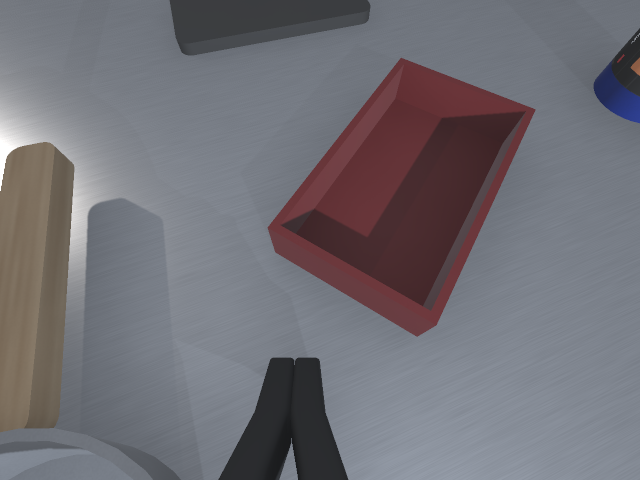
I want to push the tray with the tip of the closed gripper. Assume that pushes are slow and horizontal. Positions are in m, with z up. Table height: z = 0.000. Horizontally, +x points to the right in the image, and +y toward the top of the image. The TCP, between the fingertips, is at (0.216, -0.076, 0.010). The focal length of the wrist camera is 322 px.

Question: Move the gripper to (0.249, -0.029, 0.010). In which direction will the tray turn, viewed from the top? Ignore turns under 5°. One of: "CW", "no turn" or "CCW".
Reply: no turn

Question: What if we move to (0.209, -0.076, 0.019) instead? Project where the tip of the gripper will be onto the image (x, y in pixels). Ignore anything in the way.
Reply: (276, 374)
